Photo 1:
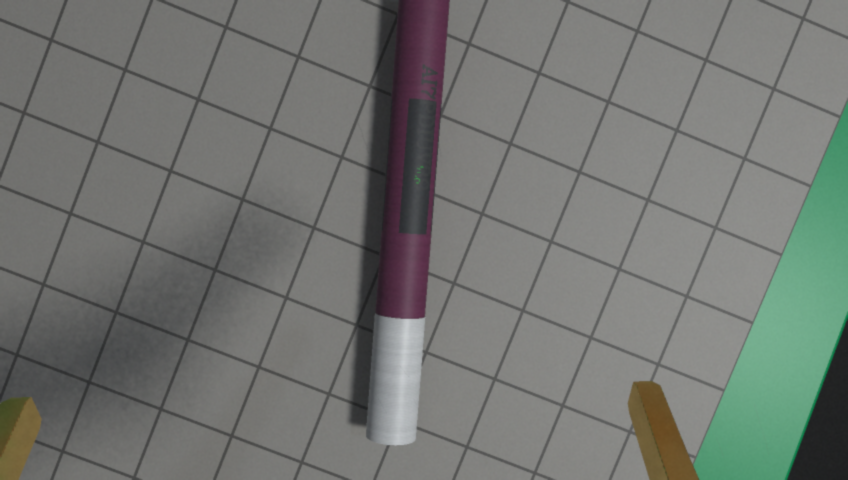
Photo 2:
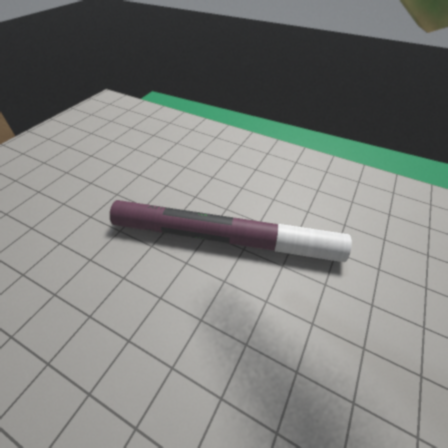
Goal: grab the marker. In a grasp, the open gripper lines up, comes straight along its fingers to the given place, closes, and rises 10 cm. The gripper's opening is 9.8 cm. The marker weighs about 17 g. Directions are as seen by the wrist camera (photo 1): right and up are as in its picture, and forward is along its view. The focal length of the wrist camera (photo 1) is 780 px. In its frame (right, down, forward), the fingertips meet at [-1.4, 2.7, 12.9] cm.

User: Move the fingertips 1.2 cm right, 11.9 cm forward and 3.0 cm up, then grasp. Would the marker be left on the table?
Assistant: No.

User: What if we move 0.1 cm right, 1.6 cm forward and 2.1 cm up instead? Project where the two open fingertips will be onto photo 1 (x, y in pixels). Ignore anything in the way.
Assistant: [86, 275] and [615, 264]

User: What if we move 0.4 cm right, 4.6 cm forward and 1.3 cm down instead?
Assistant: [159, 423] and [594, 411]

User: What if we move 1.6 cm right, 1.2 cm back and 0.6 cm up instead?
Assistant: [103, 382] and [755, 365]

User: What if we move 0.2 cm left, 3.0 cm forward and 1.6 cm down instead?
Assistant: [102, 455] and [582, 442]

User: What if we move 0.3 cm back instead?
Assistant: [26, 412] and [635, 396]
